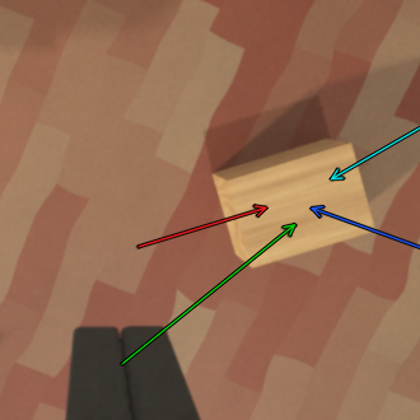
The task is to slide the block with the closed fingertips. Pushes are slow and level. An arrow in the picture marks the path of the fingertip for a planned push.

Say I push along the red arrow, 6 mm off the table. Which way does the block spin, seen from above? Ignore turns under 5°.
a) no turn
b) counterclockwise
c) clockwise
a
